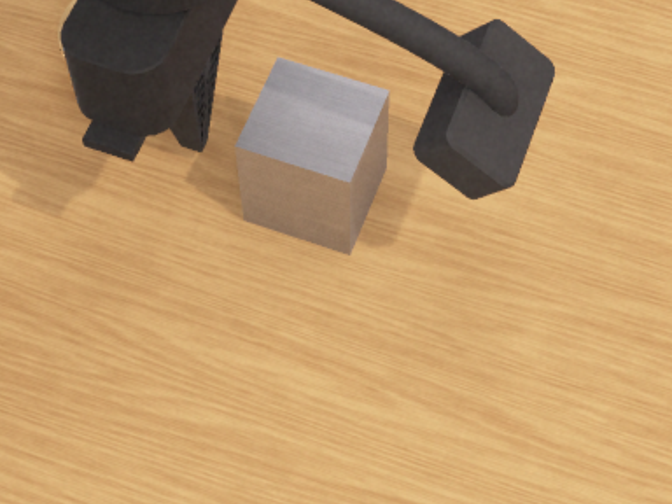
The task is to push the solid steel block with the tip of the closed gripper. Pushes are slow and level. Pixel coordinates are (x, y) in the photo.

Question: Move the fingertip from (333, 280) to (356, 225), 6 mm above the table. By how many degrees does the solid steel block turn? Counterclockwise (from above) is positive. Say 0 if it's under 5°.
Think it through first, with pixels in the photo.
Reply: In the photo, it goes mostly up.
The center of mass is at (314, 157). Projected to the push's height, it's at (315, 186).
The push's line passes right of the center of mass.
Pushing up, right of the center of mass, turns it counterclockwise.
Answer: 27
